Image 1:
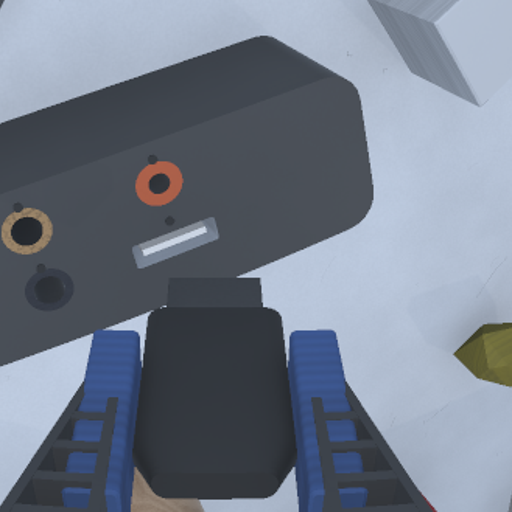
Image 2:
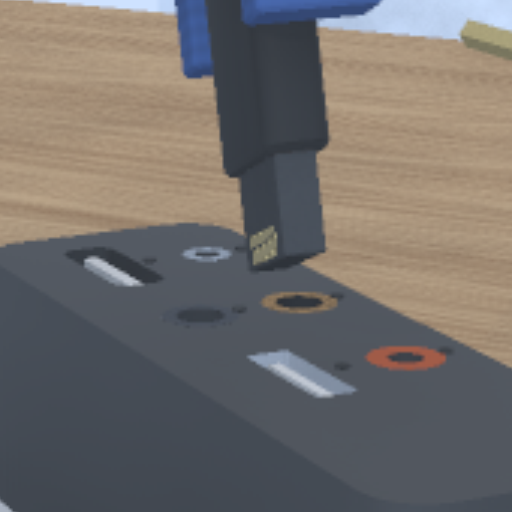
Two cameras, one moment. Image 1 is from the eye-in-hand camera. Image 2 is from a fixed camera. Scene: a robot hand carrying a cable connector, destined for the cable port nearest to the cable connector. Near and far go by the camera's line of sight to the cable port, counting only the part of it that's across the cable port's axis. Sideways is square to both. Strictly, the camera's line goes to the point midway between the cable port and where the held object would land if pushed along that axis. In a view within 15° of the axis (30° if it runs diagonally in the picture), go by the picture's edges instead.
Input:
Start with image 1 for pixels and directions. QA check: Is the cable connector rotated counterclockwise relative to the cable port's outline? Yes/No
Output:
No
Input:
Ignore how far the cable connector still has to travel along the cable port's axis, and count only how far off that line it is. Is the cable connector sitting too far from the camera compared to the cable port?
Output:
Yes
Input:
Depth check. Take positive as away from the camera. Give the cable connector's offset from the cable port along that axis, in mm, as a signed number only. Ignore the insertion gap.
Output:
+4
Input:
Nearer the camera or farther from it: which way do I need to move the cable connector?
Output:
Nearer the camera.
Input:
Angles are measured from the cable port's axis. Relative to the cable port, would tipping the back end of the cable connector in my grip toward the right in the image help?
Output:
Yes
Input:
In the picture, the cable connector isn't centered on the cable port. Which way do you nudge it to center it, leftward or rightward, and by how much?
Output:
Leftward, 1 mm
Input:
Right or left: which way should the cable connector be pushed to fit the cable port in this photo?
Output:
It should be pushed to the left.
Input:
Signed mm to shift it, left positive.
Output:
1 mm
